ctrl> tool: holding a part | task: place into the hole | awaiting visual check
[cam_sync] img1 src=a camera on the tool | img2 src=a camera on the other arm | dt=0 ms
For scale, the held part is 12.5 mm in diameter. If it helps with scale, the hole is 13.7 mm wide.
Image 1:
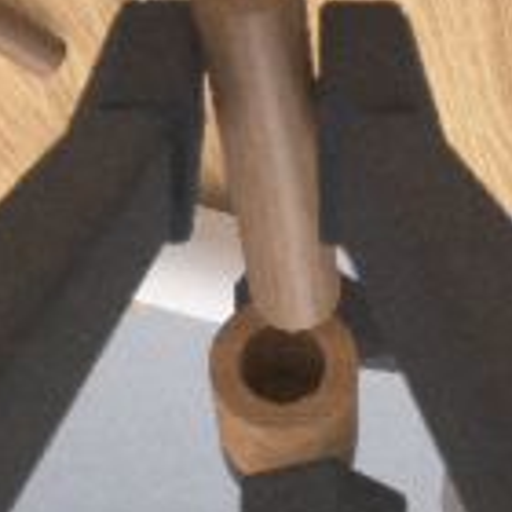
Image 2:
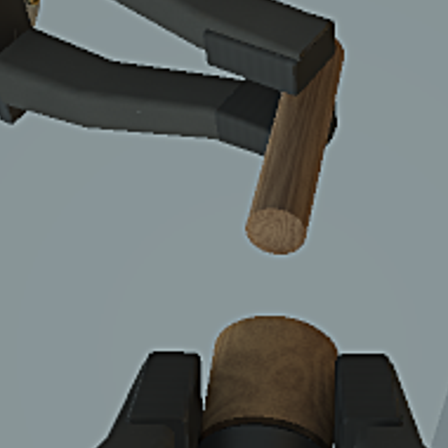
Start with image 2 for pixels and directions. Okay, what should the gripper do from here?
Swing the part's tail end 4.0° left and 2.7° to the near side, pivoting on its tip. Move the part 3.3 mm right and 2.4 mm to the far side. Then slide it straight in.
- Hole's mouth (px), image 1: [282, 361]
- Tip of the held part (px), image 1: [295, 290]
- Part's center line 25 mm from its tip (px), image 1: [279, 187]
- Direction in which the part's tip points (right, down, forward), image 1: [0.12, 0.66, 0.75]
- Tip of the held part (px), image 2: [275, 232]
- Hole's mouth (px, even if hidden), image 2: [276, 353]
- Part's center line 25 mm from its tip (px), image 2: [294, 155]
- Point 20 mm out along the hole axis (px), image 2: [286, 274]
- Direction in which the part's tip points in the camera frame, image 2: [-0.18, 0.76, -0.63]
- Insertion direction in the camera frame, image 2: [-0.11, 0.80, -0.60]
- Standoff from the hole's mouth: 28.8 mm
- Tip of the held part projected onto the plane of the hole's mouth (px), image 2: [260, 343]
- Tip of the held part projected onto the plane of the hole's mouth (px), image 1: [300, 378]
